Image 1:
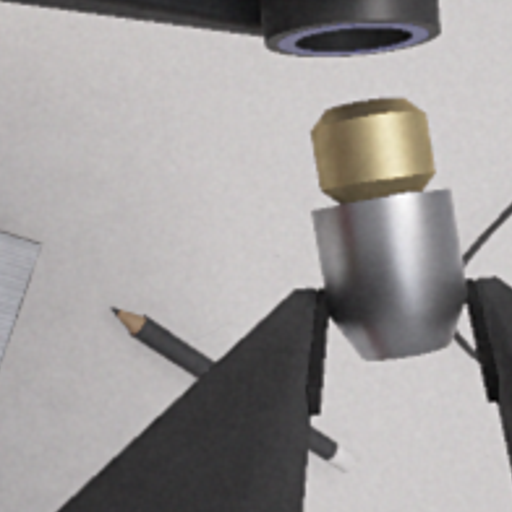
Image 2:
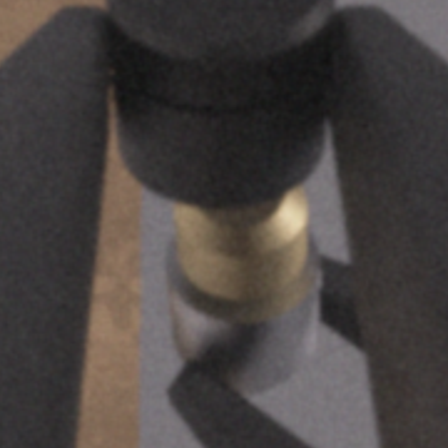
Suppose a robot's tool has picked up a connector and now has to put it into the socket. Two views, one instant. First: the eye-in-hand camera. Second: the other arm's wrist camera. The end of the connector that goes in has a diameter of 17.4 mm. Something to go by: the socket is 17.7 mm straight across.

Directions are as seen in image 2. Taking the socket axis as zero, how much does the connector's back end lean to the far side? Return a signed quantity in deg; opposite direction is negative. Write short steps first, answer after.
Tip at (239, 191)
30 mm back along its center line: (244, 327)
If it were straight, that would be at (238, 337)
The difference has a component of 9.4 px to the far side
At about 5.57 px/mm, that's 9.4 / 5.57 = 1.7 mm
Its back end leans asin(1.7 / 30) = 3° that way, so its tip points to the near side
=> 3

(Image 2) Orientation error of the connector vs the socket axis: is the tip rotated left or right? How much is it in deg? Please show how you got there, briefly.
Tip at (239, 191)
30 mm back along its center line: (244, 327)
If it were straight, that would be at (238, 337)
The difference has a component of 6.3 px right
At about 6.95 px/mm, that's 6.3 / 6.95 = 0.9 mm
Its back end leans asin(0.9 / 30) = 2° that way, so its tip points left
=> 2° left

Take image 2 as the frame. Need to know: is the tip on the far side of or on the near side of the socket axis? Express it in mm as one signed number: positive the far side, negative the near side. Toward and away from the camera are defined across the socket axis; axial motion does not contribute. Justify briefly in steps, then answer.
Image 2: tip at (239, 191), socket at (221, 133)
Image 1: tip at (365, 105), socket at (353, 40)
Let g be the gap along the axis, d the offset away from image 2's camera, and s the offset to the right in image 2
s ≈ 2.4 mm
In image 2 it looks 7.5 mm out along the axis: 0.73 g - 0.69 d + 0.01 s = 7.5
In image 1 it looks 9.3 mm out along the axis: 0.98 g + 0.09 d - 0.17 s = 9.3
Solving: g = 9.9 mm, d = -0.3 mm
=> -0.3

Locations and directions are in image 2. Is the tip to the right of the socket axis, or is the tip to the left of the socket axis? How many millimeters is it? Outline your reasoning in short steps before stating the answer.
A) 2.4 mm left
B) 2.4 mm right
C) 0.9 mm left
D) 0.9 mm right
Tip at (239, 191), socket at (221, 133)
Gap along the axis ≈ 9.9 mm
Pushed straight in, it lands at (240, 135)
Its miss has a component of 19.0 px right
Scale that way ≈ 8.08 px/mm
Offset = 19.0 / 8.08 = 2.4 mm
=> B

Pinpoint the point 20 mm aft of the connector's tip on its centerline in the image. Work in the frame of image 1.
(387, 239)

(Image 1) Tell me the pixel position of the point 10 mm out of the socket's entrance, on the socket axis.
(360, 108)

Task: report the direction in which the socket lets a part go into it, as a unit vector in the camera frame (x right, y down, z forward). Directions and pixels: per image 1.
[-0.09, -0.99, -0.10]

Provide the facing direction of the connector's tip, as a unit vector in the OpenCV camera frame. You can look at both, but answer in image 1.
[-0.16, -0.98, -0.10]

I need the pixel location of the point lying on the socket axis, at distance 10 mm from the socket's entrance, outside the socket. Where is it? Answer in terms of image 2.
(221, 189)

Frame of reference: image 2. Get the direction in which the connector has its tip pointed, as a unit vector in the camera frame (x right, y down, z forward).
[-0.05, -0.72, -0.69]

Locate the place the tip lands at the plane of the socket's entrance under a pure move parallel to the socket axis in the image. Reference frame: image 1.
(358, 36)
